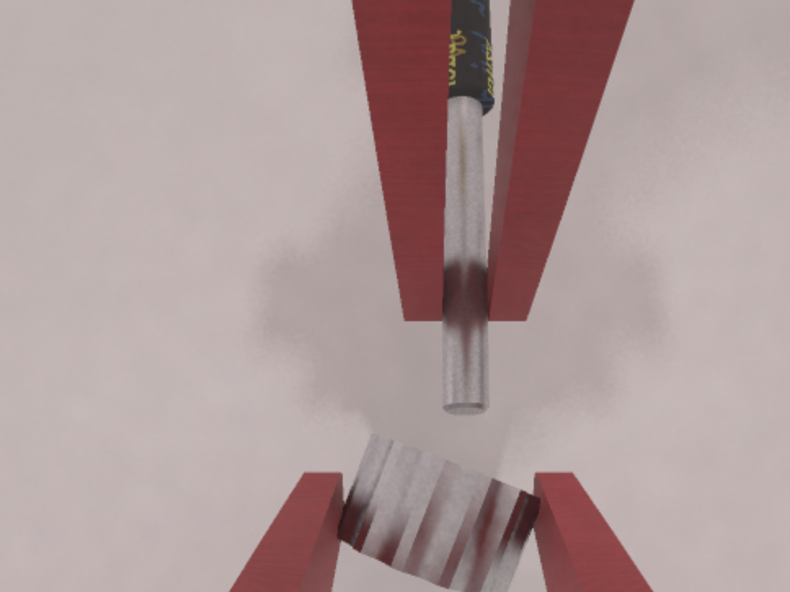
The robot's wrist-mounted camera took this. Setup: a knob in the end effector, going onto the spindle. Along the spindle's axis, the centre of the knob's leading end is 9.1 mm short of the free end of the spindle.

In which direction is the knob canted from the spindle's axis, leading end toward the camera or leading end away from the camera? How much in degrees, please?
toward, 5°
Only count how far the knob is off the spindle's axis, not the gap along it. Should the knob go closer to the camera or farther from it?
Closer
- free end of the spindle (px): (466, 411)
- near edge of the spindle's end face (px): (466, 407)
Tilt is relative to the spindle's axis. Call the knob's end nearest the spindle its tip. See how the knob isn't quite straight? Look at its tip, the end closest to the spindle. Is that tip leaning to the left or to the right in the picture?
Right
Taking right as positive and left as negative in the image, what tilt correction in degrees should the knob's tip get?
-22°
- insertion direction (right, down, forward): [-0.01, -0.99, 0.15]
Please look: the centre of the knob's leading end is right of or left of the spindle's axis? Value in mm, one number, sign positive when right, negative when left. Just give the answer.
-1.6
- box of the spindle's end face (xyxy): [446, 407, 485, 415]
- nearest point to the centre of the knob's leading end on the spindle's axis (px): (466, 462)
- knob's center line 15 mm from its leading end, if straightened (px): (458, 549)
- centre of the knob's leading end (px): (457, 466)
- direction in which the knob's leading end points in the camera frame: [0.36, -0.93, 0.04]
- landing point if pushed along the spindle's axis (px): (457, 417)
